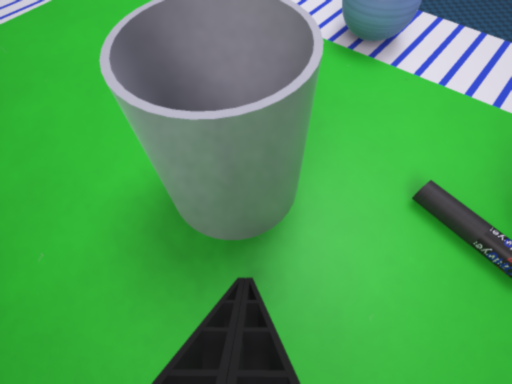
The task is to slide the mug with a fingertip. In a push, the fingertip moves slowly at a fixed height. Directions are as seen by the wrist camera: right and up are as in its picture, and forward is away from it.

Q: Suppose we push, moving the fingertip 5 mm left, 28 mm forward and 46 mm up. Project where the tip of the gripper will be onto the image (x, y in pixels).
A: [239, 201]

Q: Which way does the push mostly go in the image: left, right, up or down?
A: up

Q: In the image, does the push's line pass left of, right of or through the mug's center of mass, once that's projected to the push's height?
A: Through it

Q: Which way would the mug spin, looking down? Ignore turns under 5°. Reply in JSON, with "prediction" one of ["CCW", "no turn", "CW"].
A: {"prediction": "no turn"}

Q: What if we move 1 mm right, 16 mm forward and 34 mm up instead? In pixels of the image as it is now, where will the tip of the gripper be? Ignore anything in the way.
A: [247, 222]

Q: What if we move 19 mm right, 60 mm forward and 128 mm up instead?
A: [273, 88]

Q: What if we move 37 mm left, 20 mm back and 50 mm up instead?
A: [163, 197]

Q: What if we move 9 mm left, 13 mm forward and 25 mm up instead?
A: [230, 239]
